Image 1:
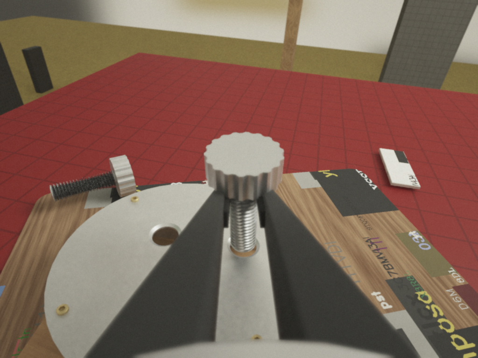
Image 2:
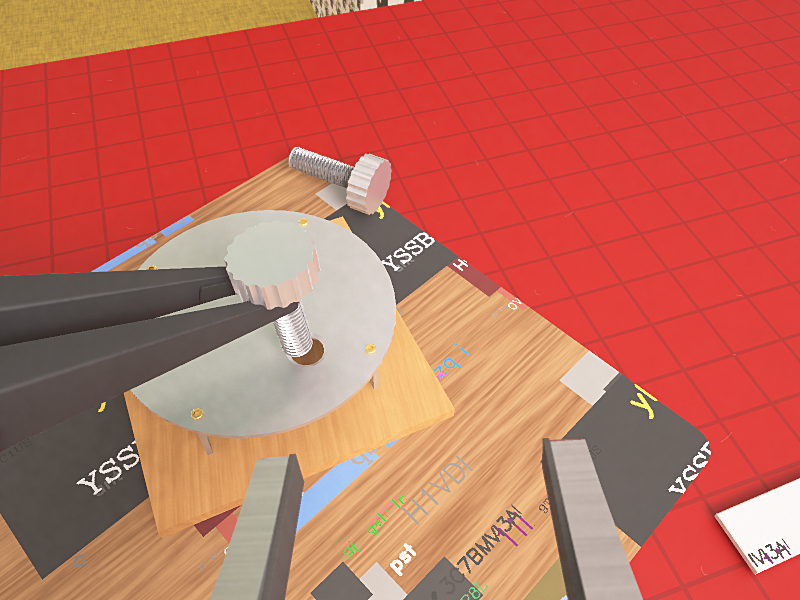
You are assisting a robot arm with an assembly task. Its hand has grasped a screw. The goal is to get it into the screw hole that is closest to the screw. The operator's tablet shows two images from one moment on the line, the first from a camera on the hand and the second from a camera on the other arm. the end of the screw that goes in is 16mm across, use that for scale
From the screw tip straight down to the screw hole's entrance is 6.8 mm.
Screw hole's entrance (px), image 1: (243, 245)
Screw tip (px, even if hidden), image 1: (243, 242)
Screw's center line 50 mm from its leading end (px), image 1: (243, 179)
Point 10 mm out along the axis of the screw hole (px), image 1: (244, 233)
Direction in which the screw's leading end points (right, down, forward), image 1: [0.00, 0.78, 0.62]
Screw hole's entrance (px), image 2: (306, 349)
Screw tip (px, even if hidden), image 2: (297, 344)
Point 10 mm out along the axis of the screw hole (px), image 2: (305, 338)
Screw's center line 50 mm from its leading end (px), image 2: (277, 278)
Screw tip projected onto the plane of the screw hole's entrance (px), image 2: (298, 352)
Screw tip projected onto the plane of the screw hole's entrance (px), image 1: (242, 250)

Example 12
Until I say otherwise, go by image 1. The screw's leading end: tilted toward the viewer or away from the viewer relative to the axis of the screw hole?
Away

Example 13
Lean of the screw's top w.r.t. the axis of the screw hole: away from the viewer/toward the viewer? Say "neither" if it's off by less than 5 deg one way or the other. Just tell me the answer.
neither

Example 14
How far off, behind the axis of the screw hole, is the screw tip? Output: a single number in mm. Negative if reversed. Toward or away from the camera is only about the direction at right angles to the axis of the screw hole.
-4

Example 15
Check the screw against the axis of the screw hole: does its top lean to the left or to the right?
Left

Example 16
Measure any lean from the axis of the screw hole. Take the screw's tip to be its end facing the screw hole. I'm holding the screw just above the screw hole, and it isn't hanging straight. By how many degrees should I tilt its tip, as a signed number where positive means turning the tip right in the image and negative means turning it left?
-3°
